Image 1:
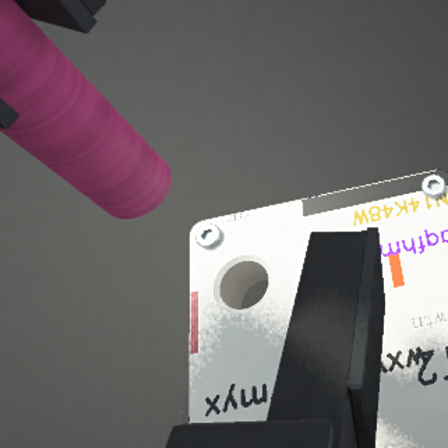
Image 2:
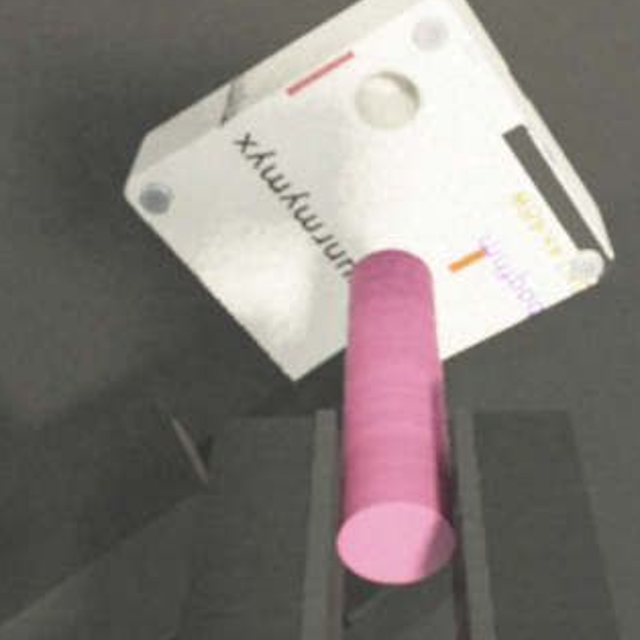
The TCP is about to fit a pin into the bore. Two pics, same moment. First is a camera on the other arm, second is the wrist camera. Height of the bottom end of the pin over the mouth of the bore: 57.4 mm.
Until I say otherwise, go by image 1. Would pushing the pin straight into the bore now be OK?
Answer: Yes. It's lined up and straight, so push it straight in.
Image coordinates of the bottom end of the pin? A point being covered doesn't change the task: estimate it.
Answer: (136, 186)
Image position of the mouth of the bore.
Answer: (242, 283)
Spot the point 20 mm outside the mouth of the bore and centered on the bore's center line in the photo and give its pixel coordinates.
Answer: (214, 257)
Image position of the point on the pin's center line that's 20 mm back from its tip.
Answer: (72, 128)
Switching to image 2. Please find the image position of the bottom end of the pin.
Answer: (391, 283)
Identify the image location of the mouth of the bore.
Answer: (387, 104)
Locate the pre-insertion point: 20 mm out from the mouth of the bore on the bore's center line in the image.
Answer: (388, 156)
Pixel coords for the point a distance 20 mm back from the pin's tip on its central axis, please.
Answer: (393, 376)
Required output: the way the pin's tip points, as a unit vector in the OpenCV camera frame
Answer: [-0.03, -0.53, 0.85]
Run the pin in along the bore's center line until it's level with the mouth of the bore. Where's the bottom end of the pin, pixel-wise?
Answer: (387, 104)
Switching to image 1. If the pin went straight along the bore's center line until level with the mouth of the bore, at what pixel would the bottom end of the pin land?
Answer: (242, 283)
